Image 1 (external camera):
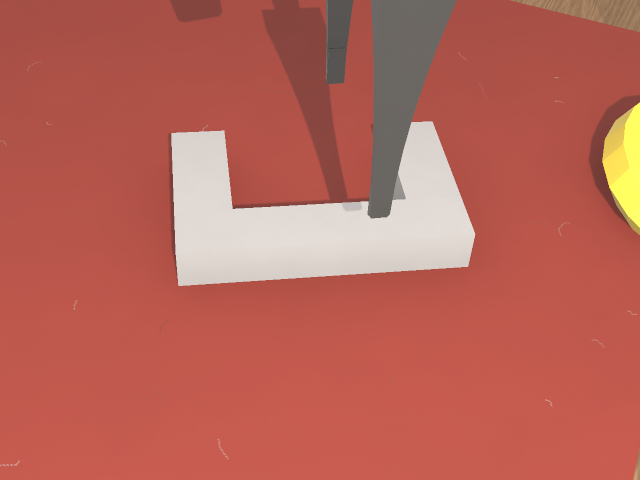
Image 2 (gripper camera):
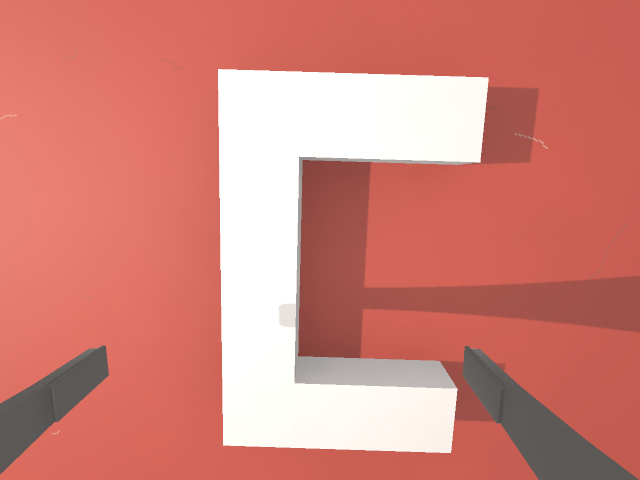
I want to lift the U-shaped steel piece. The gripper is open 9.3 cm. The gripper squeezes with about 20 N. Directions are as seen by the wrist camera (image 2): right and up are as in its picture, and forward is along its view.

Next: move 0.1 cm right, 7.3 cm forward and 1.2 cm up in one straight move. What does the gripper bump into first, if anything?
The table

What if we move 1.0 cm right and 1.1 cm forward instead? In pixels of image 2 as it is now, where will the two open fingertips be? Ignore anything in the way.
(162, 348) and (482, 348)
